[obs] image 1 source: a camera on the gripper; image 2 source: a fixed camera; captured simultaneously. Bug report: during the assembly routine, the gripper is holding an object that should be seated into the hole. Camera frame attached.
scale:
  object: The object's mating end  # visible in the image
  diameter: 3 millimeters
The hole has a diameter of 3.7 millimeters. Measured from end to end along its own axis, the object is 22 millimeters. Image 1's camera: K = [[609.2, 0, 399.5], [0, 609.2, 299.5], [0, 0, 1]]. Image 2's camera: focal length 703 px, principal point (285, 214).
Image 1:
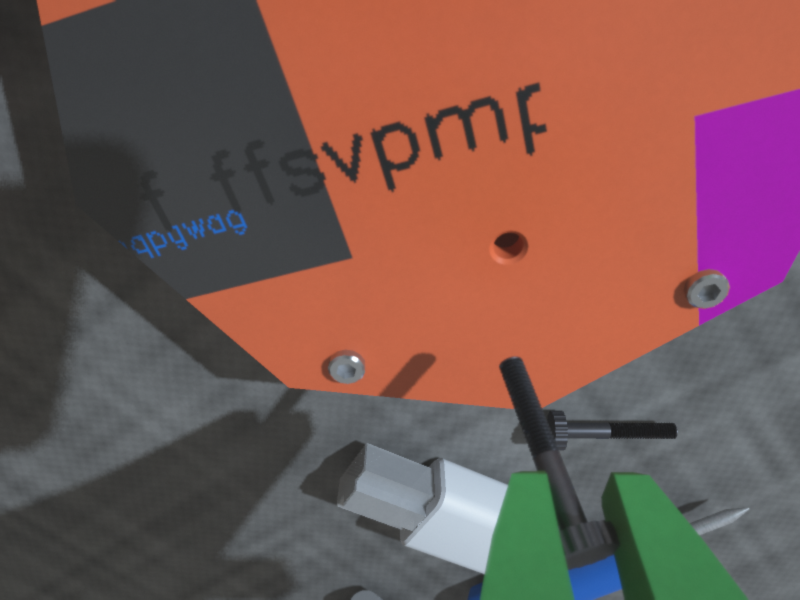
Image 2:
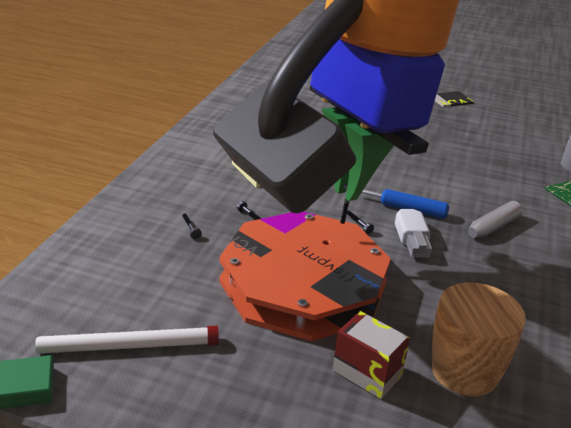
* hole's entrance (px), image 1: (508, 247)
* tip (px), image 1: (510, 363)
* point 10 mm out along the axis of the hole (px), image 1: (521, 291)
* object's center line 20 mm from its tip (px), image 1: (575, 532)
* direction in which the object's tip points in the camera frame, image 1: [-0.20, -0.76, 0.62]
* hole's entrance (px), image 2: (326, 242)
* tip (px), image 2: (342, 223)
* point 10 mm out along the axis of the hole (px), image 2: (328, 227)
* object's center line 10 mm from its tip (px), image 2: (345, 206)
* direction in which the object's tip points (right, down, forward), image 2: [-0.19, 0.96, 0.22]
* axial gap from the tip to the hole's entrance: 10.4 mm
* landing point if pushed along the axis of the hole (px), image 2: (340, 238)
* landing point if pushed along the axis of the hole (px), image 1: (499, 313)
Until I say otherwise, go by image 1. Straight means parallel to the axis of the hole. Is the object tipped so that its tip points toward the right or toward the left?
Its tip points toward the left.
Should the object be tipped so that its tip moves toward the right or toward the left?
Its tip should move toward the right.
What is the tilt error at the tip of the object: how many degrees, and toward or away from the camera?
20° toward the camera
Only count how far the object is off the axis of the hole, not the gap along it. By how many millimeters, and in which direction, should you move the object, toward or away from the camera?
9.2 mm toward the camera
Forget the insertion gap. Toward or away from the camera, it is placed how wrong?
Too far away from the camera
